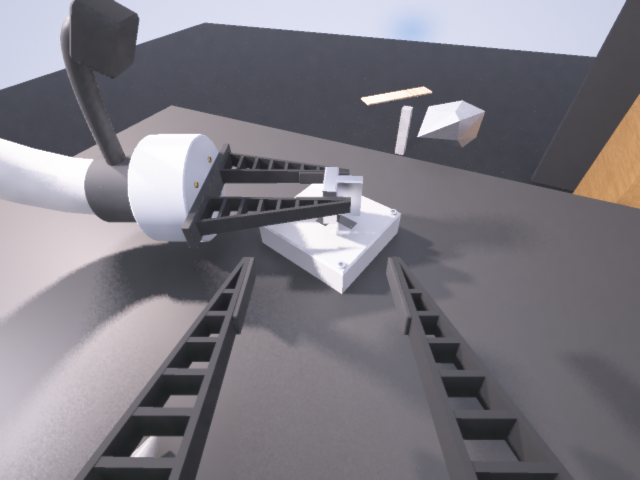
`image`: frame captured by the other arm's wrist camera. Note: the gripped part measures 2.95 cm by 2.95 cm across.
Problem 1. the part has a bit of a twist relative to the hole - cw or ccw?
ccw
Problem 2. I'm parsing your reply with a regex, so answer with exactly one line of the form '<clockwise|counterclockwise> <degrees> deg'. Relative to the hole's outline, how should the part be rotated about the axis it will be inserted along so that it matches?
clockwise 33 deg
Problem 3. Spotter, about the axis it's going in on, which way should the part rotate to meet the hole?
Clockwise
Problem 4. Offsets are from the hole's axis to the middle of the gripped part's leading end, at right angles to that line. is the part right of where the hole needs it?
yes
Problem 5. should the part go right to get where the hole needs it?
no
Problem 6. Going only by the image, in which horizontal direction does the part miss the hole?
Rightward
